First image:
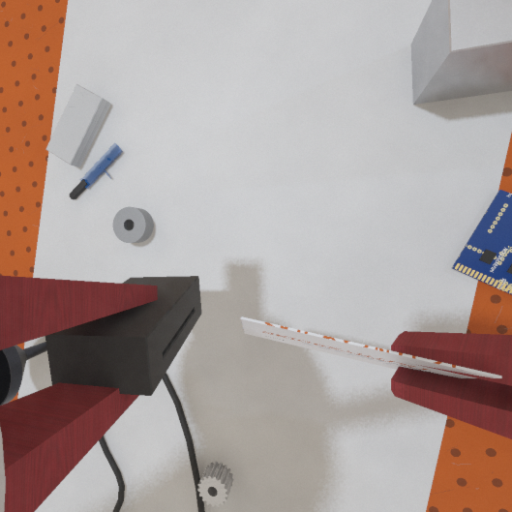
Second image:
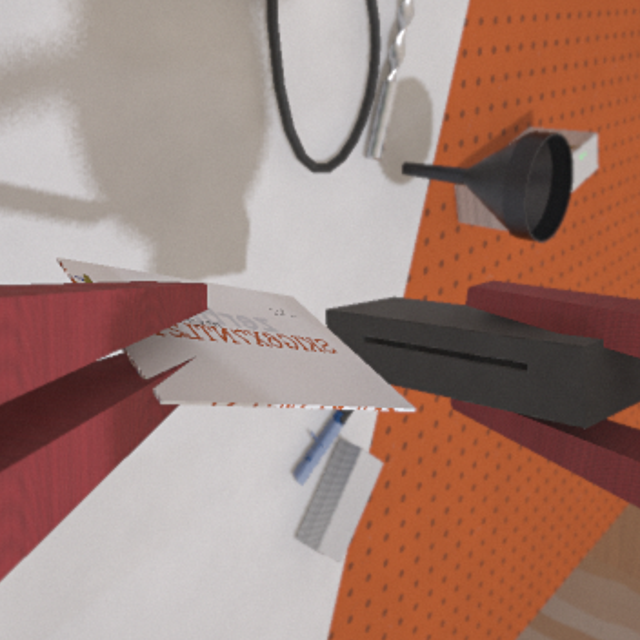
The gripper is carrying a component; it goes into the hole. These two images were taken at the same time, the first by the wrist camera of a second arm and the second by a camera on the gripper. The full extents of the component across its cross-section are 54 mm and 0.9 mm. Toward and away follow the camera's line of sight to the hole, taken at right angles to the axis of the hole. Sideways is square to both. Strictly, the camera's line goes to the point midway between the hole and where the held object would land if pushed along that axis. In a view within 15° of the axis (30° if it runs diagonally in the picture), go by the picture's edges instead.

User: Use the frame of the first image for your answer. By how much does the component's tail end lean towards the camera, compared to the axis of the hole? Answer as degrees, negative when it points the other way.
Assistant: -3.6
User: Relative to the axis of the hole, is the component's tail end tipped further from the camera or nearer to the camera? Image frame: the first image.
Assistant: further
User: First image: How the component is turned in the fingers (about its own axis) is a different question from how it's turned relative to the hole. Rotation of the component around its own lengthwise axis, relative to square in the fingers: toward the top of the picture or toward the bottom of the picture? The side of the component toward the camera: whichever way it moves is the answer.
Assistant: up
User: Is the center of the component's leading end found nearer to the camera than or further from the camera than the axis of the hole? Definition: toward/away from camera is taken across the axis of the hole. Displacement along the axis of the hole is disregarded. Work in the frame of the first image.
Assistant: further
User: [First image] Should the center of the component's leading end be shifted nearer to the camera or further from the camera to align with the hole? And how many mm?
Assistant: 13.1 mm nearer
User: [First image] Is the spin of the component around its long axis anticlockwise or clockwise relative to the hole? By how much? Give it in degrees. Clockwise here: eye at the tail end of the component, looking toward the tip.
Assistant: 27.5 deg clockwise
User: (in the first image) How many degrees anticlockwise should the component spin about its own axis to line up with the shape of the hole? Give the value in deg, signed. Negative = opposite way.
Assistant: 27.5
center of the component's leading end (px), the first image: [242, 326]
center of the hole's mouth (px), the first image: [181, 329]
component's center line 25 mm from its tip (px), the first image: [300, 339]
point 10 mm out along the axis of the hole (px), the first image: [203, 329]
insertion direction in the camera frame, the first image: [-0.95, 0.04, 0.30]
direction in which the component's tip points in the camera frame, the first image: [-0.94, -0.18, 0.27]
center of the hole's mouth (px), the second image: [437, 352]
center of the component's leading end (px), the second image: [348, 348]
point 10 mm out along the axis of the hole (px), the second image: [417, 357]
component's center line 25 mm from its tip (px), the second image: [290, 342]
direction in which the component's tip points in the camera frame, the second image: [0.75, 0.20, 0.63]
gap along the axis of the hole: 25.0 mm
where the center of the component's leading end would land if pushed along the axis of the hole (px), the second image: [401, 336]
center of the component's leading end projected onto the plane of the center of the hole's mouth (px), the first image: [188, 325]
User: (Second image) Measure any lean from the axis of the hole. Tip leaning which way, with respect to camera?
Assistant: Away from the camera.
